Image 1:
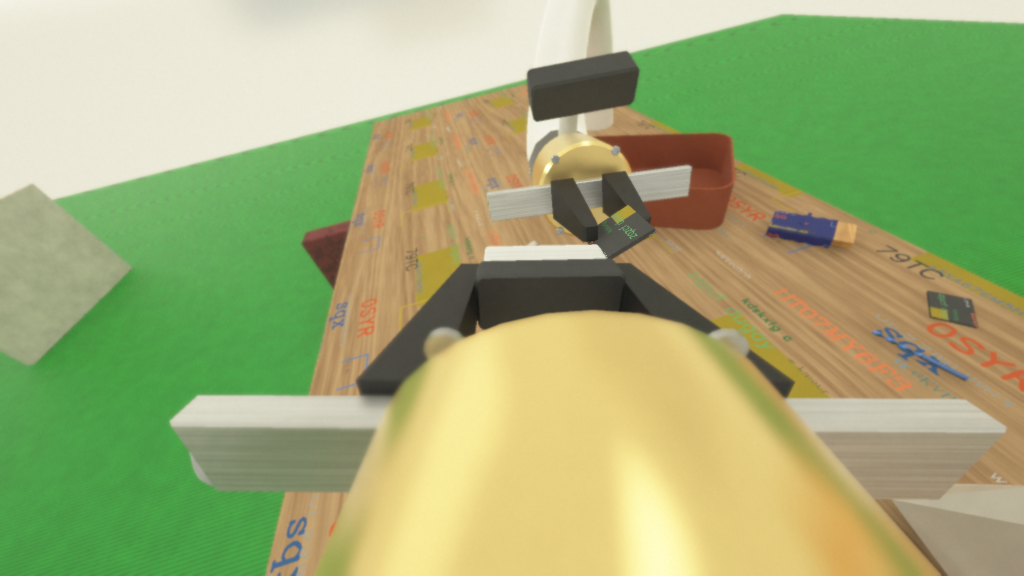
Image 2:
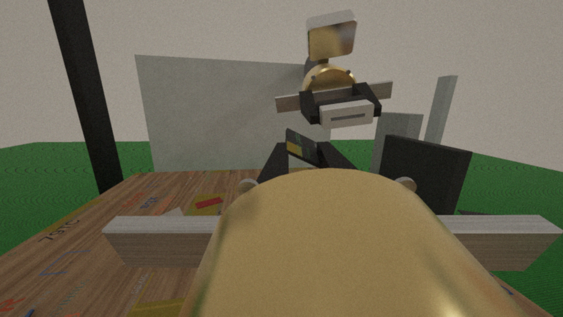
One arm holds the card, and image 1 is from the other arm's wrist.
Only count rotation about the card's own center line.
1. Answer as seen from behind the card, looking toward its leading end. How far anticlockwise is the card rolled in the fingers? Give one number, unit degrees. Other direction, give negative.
-28.7
